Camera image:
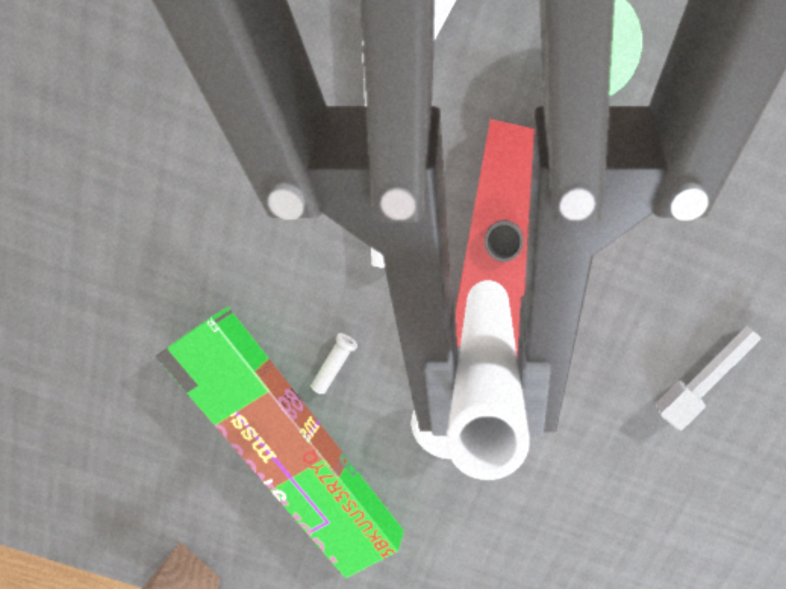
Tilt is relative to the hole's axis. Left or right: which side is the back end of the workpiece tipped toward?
Right

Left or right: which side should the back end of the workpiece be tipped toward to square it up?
Left

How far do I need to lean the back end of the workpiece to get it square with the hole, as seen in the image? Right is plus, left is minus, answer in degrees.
-2.8°

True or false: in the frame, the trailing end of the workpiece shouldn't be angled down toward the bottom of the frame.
False

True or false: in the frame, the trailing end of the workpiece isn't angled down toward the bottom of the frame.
True

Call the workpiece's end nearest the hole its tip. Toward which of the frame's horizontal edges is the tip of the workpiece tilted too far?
Toward the bottom edge

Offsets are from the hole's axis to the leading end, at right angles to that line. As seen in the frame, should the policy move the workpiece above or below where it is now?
Above

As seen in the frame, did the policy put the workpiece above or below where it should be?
Below

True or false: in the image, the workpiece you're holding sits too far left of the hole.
True

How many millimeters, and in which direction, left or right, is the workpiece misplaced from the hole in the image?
3 mm, left

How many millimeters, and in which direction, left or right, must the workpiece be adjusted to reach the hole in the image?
3 mm, right
